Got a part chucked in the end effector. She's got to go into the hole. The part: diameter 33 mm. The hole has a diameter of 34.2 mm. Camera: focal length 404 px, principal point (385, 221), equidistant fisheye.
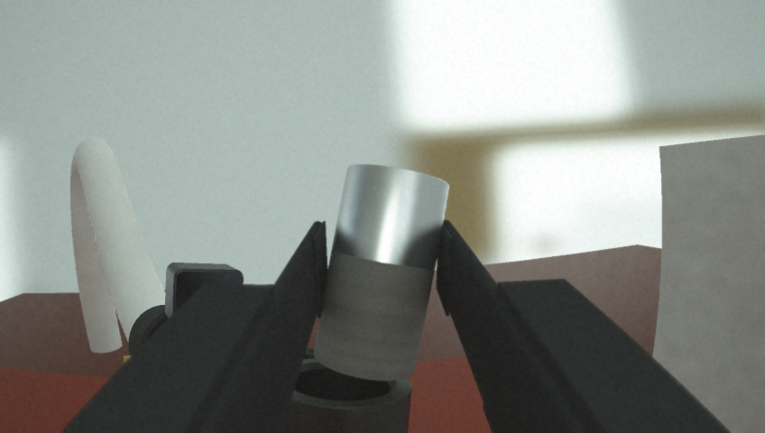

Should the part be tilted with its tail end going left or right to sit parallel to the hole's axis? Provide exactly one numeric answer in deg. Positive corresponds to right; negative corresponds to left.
-7
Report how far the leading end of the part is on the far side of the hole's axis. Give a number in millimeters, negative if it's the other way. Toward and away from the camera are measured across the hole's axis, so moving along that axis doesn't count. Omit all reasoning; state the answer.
-3
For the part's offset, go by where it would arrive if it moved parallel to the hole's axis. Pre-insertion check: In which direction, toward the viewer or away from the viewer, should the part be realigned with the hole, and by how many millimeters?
Away from the viewer, 3 mm
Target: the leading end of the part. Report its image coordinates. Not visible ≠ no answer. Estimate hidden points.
(363, 362)
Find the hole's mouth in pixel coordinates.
(339, 378)
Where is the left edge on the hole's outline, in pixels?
(288, 374)
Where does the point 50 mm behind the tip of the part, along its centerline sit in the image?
(392, 210)
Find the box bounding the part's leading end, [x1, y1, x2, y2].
[313, 346, 413, 381]
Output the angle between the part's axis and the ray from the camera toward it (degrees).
73°
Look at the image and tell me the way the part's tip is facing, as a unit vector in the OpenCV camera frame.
[-0.18, 0.98, -0.05]
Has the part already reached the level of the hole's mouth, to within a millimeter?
No
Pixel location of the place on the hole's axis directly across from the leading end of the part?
(340, 358)
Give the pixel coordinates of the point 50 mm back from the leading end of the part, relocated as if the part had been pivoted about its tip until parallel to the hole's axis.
(373, 208)
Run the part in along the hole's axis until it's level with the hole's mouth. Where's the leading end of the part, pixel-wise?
(362, 383)
